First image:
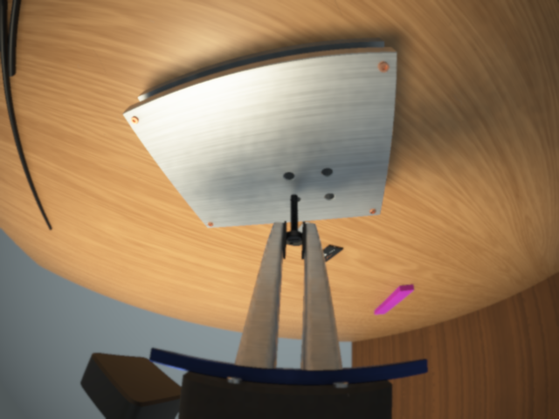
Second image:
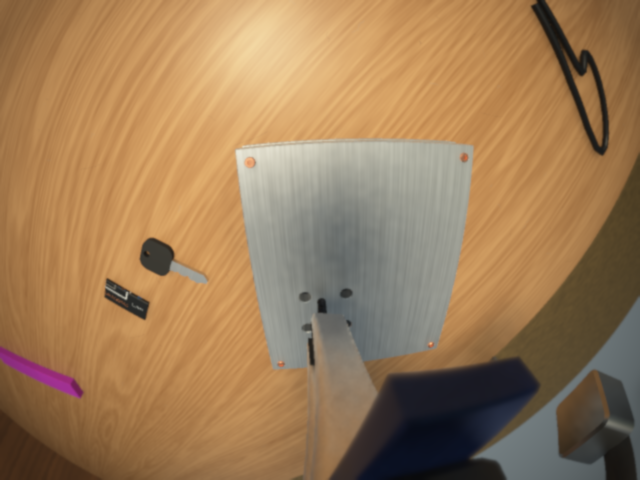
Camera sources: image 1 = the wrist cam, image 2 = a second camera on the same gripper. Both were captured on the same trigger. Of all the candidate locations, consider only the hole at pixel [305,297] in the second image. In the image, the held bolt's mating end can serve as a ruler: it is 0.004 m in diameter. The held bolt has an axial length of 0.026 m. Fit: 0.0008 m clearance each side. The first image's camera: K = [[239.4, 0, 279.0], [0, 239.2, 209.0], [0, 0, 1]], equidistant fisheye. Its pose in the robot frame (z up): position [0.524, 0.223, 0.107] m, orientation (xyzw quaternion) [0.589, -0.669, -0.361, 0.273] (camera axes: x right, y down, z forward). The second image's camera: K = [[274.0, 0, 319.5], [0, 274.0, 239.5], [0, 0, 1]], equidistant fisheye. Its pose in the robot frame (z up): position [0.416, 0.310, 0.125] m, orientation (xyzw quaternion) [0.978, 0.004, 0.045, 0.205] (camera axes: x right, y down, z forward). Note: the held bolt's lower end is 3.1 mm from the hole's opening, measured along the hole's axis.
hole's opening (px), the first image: (295,200)
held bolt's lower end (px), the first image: (294,196)
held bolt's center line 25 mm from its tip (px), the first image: (294,238)
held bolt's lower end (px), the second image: (321,301)
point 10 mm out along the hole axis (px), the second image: (306,311)
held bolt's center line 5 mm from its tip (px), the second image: (322,308)
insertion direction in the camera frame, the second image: [-0.09, -0.40, 0.91]
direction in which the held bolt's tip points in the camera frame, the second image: [-0.04, -0.42, 0.91]
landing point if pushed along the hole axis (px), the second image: (320,297)
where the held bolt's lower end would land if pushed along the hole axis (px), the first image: (294,191)
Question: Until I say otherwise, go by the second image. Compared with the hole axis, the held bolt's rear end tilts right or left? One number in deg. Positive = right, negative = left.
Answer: -3
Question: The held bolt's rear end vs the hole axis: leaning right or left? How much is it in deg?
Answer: left, 3°
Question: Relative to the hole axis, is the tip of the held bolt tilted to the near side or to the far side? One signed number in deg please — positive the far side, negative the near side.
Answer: -1
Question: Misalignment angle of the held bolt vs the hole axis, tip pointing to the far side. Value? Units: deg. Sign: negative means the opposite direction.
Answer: -1
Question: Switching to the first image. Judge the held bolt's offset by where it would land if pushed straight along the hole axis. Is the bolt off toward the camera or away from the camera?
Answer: toward the camera
